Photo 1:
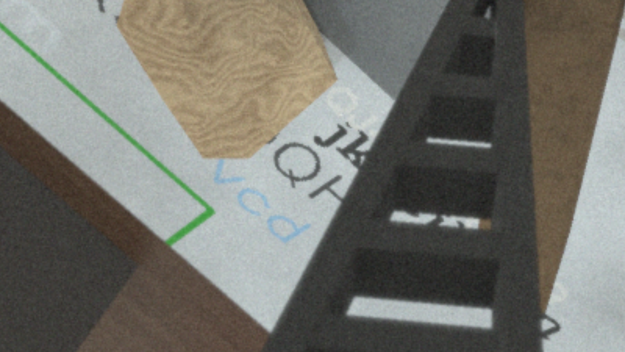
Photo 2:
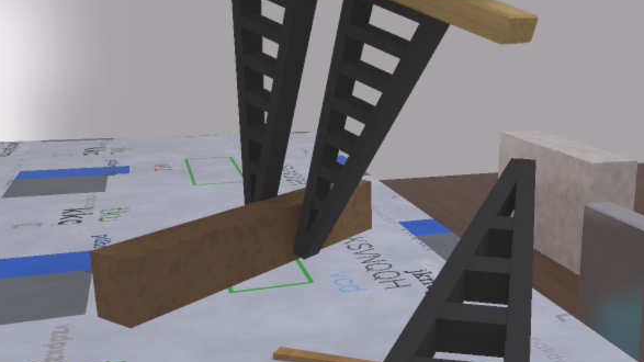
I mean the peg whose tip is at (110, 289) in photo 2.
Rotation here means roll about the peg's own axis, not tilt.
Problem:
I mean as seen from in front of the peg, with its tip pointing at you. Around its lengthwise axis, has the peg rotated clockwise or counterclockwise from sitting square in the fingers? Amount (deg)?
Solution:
counterclockwise, 17°
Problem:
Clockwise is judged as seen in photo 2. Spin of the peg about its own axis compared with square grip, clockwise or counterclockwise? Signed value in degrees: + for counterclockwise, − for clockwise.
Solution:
17
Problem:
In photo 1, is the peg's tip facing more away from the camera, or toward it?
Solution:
away
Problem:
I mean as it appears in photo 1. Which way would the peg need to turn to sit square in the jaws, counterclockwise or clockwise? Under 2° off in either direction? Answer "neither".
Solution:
counterclockwise
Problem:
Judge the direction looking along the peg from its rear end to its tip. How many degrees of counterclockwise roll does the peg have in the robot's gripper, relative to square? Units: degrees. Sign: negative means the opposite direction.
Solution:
-17
